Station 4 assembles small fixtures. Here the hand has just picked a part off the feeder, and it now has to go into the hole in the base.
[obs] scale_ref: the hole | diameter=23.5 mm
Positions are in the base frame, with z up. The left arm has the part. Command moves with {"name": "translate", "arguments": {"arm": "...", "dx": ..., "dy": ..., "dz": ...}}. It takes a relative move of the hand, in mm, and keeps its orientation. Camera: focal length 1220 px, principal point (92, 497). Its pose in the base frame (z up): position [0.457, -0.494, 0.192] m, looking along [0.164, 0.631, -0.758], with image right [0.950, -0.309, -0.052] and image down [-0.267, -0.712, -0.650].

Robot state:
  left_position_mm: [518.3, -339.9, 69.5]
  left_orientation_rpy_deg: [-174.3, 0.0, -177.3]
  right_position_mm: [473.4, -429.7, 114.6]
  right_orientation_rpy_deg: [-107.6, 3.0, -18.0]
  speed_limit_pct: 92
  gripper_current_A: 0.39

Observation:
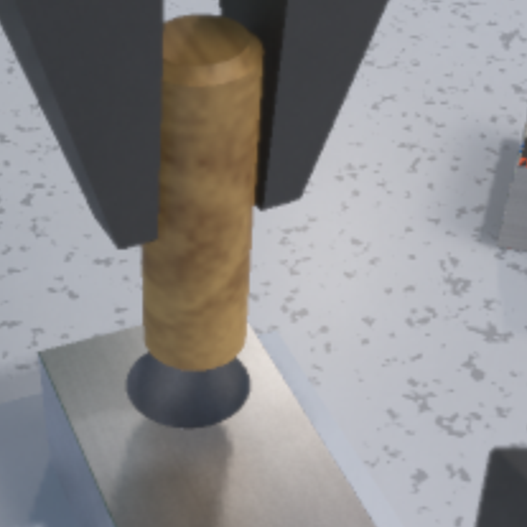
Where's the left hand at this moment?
[518.3, -339.9, 69.5]
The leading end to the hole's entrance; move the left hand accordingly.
{"name": "translate", "arguments": {"arm": "left", "dx": -1.2, "dy": 0.0, "dz": -9.7}}
